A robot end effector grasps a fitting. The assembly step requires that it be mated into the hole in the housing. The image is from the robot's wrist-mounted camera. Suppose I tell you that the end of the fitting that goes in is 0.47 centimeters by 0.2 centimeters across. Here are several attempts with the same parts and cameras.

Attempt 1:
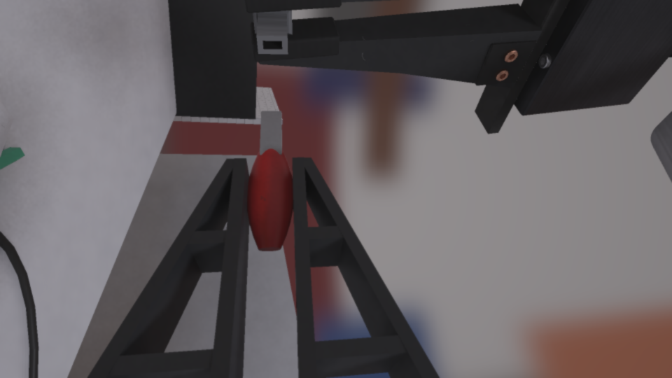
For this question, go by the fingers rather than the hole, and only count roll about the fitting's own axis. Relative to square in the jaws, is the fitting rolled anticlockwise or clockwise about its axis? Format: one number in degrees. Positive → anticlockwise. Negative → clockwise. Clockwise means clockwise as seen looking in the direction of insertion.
0
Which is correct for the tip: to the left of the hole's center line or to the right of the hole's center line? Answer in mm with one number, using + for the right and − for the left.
0
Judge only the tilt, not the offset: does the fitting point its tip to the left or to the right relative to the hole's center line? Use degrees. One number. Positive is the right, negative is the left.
0
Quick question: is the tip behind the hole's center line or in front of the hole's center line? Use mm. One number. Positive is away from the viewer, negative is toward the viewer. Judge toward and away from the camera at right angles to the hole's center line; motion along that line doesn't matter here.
0
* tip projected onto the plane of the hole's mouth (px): [272, 45]
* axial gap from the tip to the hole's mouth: 28 mm

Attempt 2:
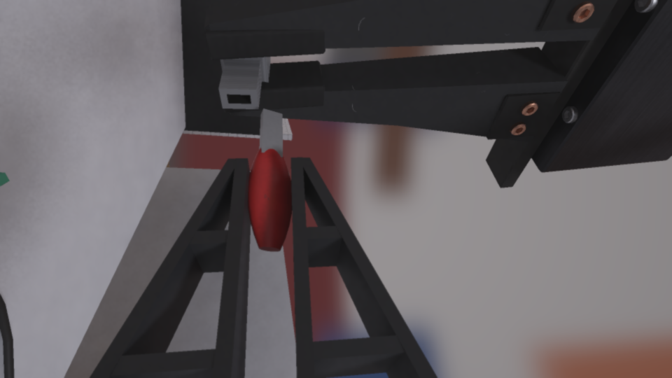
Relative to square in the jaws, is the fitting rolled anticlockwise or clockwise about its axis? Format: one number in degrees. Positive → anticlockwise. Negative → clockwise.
-21
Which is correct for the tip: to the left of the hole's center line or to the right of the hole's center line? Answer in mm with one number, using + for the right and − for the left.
8
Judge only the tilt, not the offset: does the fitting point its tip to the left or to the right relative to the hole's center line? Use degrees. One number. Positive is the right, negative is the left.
-3
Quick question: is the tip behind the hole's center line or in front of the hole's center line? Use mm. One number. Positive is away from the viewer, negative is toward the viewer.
1
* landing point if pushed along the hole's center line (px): [272, 109]
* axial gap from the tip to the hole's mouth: 2 mm

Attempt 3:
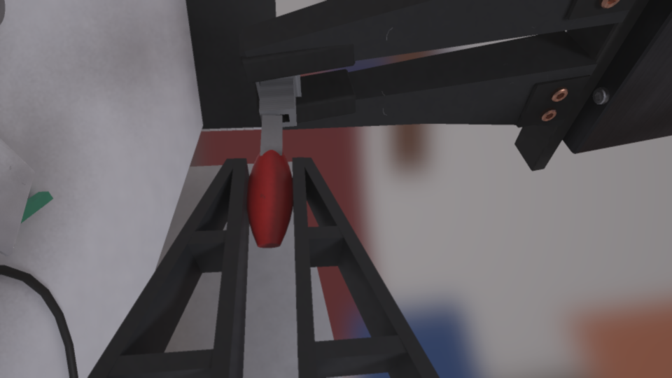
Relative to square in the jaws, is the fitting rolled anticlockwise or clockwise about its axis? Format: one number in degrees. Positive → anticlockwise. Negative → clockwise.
0
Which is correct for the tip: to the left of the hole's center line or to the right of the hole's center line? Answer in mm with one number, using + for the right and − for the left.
-1
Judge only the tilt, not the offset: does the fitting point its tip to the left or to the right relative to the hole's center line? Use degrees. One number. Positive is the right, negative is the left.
1
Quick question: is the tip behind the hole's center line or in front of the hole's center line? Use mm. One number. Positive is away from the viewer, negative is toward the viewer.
-1
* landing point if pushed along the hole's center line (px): [272, 114]
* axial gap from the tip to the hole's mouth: 1 mm

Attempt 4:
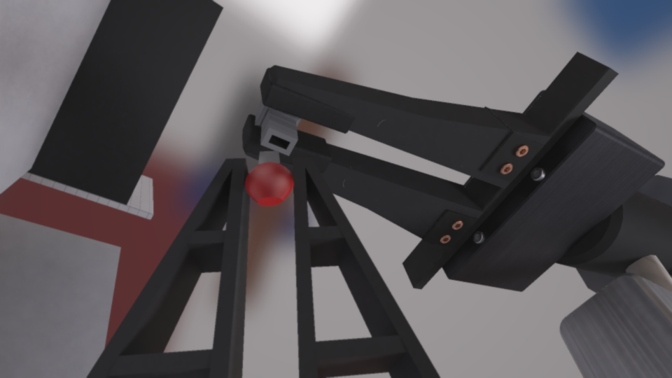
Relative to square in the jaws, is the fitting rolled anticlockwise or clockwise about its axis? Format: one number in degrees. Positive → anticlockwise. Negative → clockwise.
1
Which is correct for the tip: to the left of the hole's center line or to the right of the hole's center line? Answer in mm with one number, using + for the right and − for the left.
-3
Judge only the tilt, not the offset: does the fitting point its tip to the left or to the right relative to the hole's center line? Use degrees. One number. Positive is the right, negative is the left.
-1
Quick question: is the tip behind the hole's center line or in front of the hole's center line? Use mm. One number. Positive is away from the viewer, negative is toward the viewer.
-1
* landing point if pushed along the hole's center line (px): [269, 140]
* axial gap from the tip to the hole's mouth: 7 mm

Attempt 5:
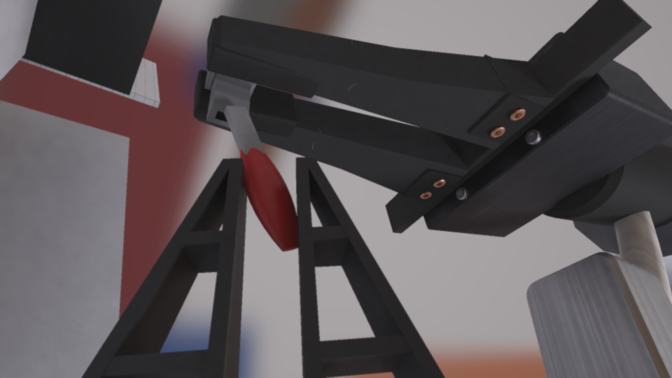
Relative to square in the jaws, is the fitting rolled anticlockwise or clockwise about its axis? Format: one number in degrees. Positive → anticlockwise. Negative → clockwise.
-26
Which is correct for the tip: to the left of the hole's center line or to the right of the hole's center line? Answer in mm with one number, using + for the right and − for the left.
1
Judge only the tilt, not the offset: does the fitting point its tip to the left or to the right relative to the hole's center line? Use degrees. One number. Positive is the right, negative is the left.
-21
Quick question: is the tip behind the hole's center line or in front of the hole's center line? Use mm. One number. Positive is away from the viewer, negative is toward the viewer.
-4
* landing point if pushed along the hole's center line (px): [235, 105]
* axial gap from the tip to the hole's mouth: 1 mm

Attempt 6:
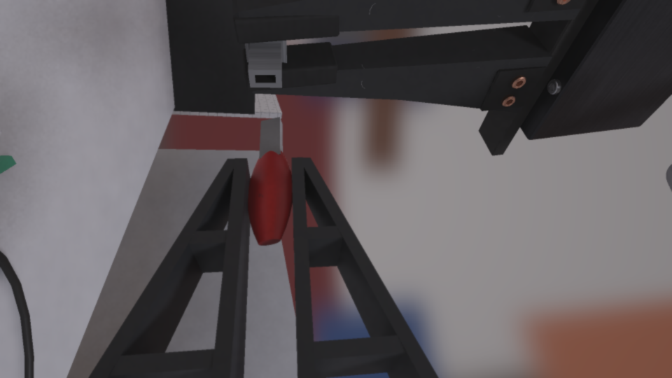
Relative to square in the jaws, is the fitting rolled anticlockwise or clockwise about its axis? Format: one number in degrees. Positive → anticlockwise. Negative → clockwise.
15
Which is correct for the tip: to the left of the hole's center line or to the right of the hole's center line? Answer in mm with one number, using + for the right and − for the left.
2
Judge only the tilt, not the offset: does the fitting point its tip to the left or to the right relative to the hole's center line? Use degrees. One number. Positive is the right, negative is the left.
0
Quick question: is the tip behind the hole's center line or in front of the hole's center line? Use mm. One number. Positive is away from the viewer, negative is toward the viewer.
0
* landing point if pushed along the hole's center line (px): [272, 80]
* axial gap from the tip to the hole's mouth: 15 mm

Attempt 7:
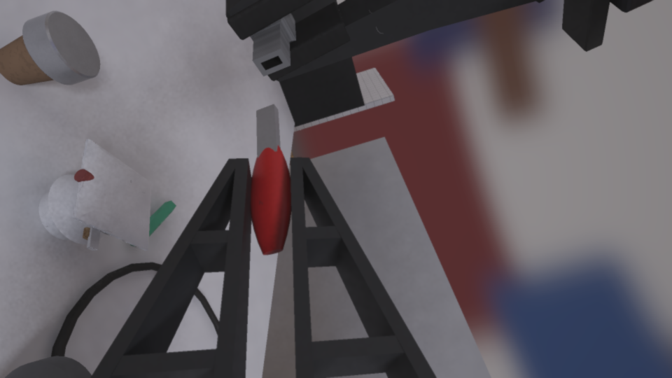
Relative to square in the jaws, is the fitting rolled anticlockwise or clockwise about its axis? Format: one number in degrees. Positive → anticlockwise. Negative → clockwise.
25
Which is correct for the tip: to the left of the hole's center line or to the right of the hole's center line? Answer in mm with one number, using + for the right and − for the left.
-1
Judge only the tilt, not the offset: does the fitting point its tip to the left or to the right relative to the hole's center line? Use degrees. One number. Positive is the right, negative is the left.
-2
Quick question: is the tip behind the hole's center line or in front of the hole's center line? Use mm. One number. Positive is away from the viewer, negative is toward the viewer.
-2
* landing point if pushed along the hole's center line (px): [267, 56]
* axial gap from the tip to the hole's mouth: 20 mm
